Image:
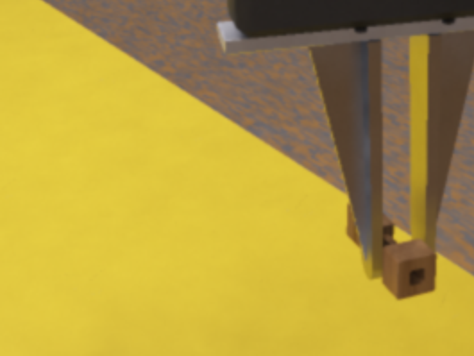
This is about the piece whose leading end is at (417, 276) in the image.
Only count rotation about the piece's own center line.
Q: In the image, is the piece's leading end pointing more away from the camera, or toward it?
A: toward
